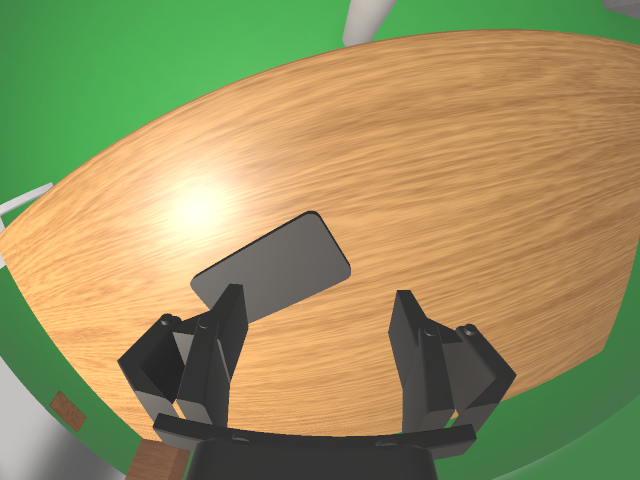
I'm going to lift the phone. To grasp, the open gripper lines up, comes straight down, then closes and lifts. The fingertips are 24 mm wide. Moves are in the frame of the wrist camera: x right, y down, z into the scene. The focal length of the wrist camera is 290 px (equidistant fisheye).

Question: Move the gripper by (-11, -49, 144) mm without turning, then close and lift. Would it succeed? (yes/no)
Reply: no

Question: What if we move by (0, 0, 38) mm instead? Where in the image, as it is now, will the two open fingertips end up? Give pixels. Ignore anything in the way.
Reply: (263, 292) and (375, 295)

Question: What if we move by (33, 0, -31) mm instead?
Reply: (324, 332) and (497, 327)
